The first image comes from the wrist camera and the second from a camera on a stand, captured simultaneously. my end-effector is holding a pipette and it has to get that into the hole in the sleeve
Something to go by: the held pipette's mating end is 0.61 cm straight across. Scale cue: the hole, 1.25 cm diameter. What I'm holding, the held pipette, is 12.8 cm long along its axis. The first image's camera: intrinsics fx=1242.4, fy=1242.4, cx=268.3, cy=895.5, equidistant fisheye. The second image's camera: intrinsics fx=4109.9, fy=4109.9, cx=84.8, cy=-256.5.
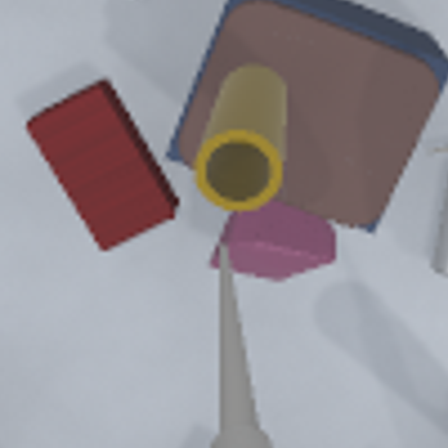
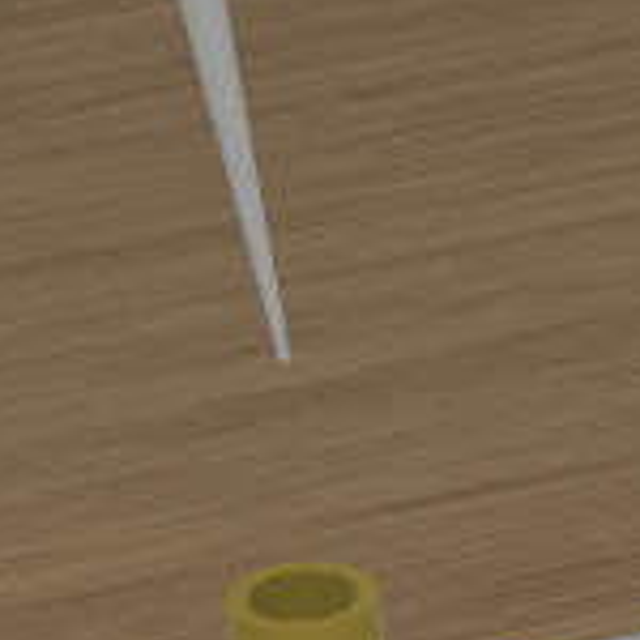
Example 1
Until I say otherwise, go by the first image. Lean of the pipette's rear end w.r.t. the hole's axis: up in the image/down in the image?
Down
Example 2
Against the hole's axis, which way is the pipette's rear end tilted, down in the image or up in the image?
Down
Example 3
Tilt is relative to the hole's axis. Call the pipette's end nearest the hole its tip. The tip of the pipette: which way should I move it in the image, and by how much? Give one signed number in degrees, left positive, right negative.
-5.5°
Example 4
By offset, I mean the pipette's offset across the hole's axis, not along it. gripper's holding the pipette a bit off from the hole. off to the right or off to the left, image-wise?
to the left
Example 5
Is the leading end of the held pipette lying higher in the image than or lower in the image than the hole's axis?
Lower
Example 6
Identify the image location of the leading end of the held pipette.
(223, 245)
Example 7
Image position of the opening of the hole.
(238, 171)
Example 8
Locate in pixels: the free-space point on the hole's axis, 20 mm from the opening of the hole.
(233, 196)
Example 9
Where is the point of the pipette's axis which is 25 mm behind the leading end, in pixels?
(231, 330)
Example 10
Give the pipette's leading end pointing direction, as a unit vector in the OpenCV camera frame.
[-0.07, -0.90, 0.43]
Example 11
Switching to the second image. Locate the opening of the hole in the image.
(302, 595)
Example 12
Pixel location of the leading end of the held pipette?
(285, 360)
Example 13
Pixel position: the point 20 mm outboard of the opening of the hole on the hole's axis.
(287, 426)
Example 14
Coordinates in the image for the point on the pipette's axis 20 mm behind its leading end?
(244, 182)
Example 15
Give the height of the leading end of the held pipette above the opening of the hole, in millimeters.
24.1
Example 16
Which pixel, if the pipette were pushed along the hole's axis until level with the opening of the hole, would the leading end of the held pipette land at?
(302, 562)
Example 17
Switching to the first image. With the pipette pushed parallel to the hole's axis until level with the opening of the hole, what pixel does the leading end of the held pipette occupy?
(230, 210)
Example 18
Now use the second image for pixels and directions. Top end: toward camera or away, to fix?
toward
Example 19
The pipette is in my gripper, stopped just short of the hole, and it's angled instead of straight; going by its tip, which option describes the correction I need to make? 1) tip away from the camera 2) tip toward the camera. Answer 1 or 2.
1
